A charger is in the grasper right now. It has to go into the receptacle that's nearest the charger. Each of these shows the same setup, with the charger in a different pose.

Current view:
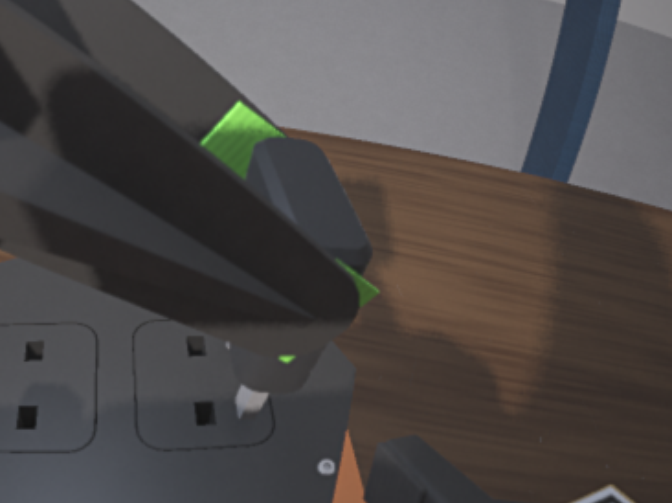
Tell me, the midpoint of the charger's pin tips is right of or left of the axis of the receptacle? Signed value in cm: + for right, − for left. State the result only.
0.94

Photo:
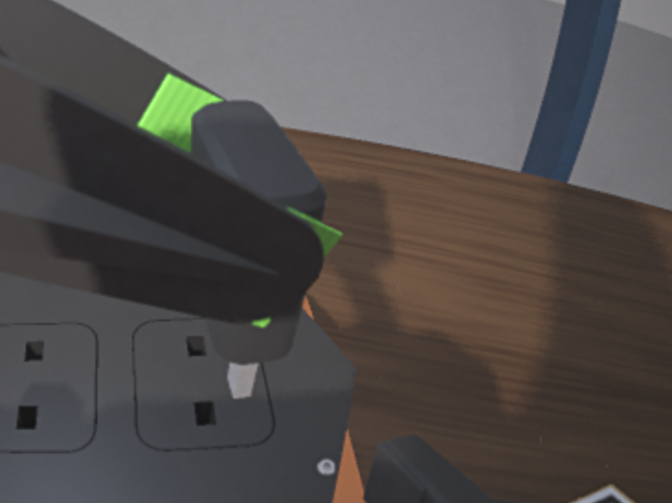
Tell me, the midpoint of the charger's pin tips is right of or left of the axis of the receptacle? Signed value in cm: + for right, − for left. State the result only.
0.57

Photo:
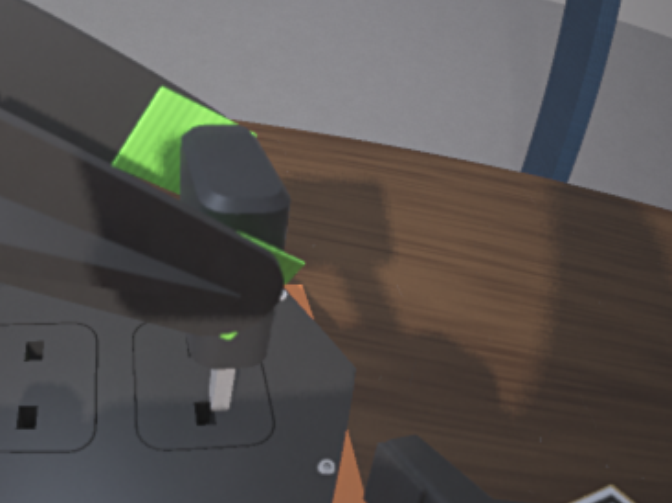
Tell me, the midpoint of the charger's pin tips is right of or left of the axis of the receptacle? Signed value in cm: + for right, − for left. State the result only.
0.28

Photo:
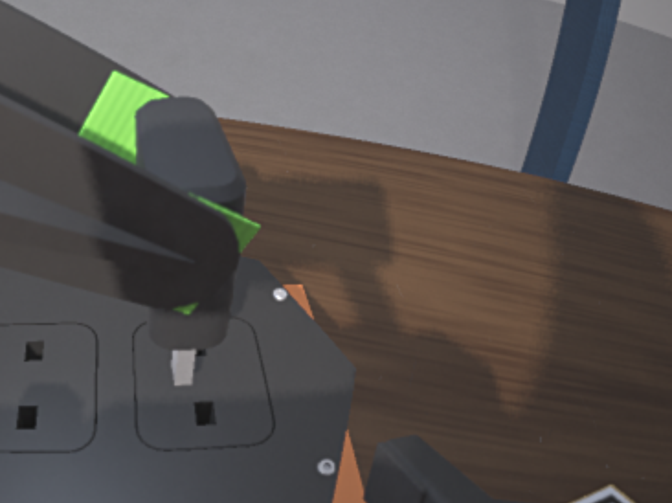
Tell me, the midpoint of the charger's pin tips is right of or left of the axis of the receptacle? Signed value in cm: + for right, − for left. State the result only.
-0.73

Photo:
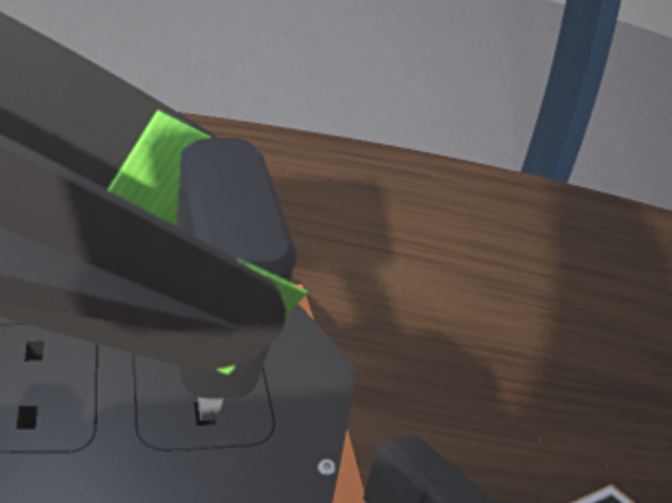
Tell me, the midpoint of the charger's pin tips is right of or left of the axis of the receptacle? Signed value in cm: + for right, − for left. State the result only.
0.04

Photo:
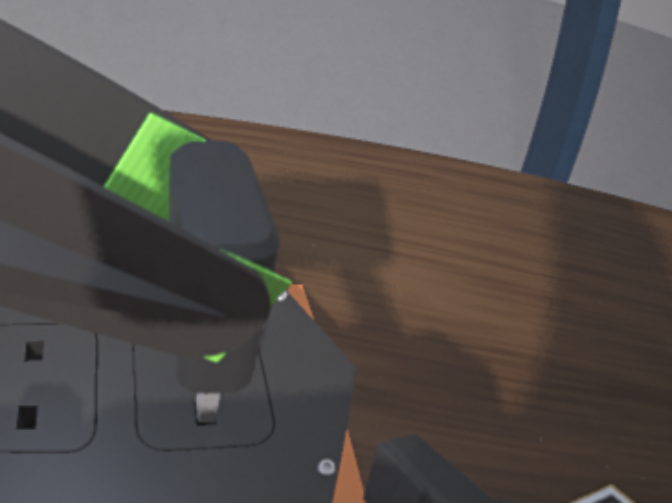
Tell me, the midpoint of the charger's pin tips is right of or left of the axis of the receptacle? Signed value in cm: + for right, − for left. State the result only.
0.00
